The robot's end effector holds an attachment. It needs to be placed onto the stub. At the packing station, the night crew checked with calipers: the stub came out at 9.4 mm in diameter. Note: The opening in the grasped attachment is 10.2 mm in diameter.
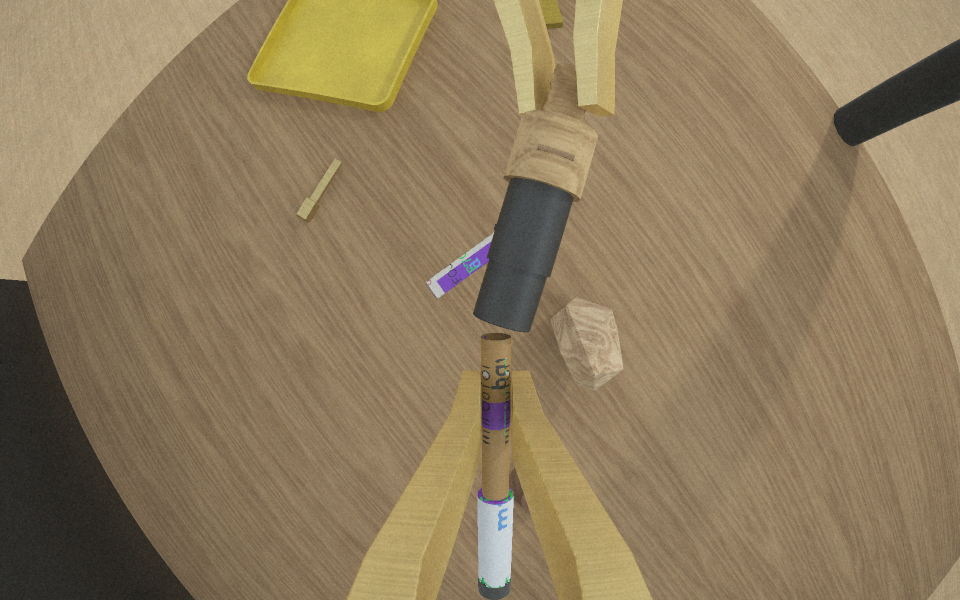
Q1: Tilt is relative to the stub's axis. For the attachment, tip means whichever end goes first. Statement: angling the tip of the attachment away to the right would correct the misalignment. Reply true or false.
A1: true

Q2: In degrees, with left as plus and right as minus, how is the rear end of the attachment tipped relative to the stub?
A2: -17°

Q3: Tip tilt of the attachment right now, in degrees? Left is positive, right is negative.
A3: +17°

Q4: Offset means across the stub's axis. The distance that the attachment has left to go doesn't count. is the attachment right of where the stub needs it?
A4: yes

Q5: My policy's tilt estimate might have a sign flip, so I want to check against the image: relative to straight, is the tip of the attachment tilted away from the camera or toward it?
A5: The tip is tilted toward the camera.

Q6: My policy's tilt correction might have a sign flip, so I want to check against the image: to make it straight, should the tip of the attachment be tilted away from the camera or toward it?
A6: The tip should be tilted away from the camera.
